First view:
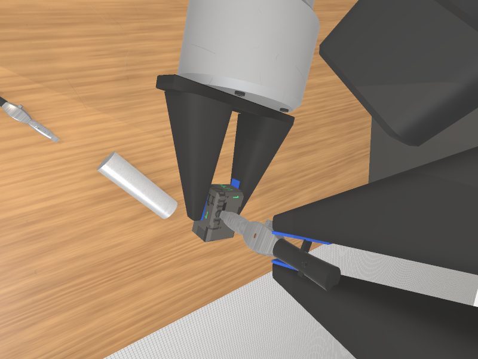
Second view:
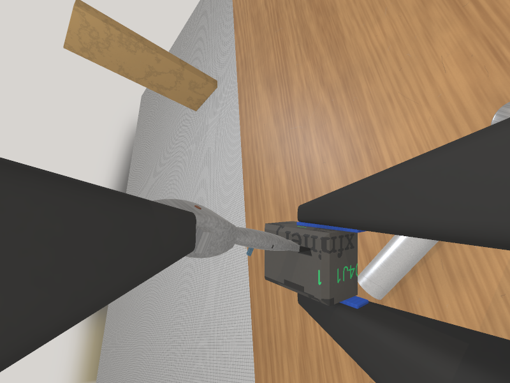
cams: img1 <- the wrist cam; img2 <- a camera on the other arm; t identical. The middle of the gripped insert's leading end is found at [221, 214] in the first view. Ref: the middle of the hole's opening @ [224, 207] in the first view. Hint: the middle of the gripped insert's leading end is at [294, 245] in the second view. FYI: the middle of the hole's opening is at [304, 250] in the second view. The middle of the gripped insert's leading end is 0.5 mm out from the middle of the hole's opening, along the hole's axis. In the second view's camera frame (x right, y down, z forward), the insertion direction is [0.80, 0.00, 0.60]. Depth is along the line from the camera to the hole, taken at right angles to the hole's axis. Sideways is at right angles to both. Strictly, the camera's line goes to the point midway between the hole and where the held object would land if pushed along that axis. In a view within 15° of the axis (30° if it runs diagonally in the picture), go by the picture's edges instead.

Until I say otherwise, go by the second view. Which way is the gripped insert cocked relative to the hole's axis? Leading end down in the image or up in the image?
down

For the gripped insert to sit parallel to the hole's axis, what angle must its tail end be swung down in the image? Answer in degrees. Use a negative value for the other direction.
+10.4

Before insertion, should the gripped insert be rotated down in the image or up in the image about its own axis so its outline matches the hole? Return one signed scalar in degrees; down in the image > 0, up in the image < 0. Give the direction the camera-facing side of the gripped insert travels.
-16.6

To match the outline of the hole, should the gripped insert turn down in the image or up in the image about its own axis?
up

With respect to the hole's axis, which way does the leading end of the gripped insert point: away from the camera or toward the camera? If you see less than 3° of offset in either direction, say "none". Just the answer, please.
away

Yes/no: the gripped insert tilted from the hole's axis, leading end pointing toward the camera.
no

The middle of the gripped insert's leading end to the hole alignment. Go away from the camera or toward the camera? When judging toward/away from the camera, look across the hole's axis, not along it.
toward

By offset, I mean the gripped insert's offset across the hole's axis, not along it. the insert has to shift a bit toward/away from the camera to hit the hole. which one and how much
toward, 3.5 mm
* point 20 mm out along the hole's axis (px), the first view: [248, 222]
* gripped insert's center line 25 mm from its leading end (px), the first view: [244, 227]
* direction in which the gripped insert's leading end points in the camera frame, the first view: [-0.49, -0.13, 0.86]
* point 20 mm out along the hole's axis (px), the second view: [253, 260]
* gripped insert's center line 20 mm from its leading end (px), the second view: [252, 238]
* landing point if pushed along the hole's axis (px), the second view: [295, 245]
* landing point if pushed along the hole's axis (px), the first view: [221, 213]
